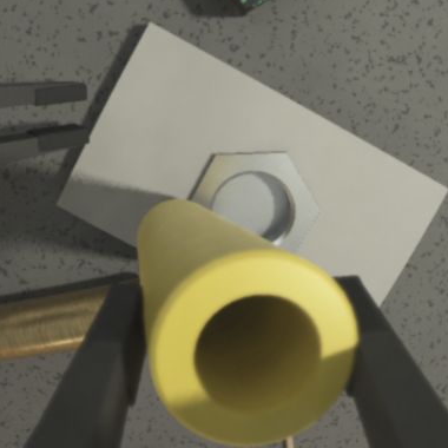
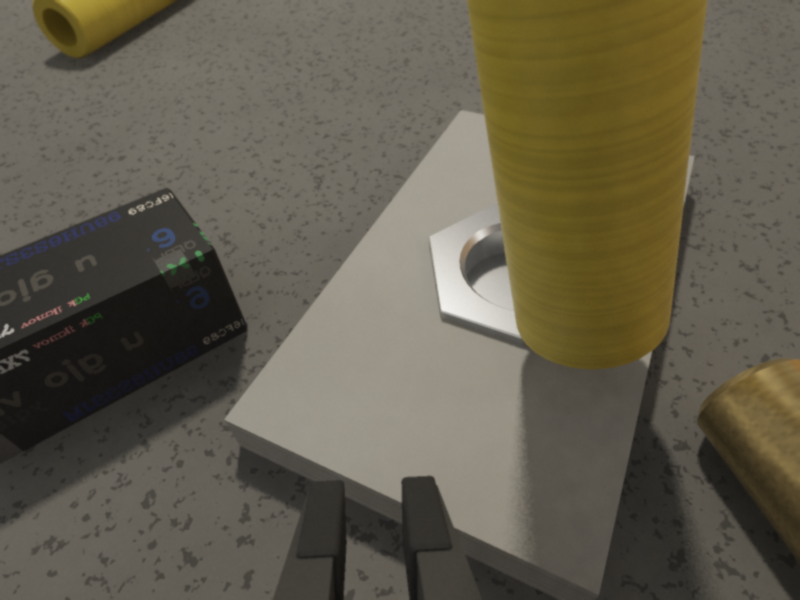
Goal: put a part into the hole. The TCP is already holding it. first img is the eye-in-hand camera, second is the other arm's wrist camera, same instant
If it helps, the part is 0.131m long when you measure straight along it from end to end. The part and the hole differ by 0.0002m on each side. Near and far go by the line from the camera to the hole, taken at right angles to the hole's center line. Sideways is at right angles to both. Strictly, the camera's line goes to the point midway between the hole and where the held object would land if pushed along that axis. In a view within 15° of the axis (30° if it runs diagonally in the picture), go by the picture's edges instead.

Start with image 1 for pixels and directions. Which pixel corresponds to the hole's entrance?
(252, 213)

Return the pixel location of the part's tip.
(178, 240)

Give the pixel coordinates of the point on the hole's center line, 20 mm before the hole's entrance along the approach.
(257, 228)

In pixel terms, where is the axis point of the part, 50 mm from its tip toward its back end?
(193, 263)

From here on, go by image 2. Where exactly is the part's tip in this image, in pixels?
(589, 312)

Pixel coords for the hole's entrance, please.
(524, 263)

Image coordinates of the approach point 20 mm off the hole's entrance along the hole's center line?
(534, 205)

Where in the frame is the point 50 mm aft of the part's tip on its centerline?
(583, 89)

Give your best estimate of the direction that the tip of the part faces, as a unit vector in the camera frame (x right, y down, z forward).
[0.25, 0.72, 0.65]

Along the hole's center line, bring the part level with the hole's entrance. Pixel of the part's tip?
(576, 348)

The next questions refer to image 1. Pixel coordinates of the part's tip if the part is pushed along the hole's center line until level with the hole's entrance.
(179, 229)

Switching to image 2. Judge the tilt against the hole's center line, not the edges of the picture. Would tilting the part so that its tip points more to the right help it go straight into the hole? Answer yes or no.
no

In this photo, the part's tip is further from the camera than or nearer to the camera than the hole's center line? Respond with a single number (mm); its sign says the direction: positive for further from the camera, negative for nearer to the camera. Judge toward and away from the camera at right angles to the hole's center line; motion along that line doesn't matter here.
-24.7

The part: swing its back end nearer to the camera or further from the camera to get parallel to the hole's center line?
nearer

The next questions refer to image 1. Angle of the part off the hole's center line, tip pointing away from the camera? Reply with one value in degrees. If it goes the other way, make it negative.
10

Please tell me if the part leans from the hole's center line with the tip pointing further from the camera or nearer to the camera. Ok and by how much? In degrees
further, 10°

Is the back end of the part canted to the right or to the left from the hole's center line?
right

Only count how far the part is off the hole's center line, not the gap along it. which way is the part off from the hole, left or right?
left
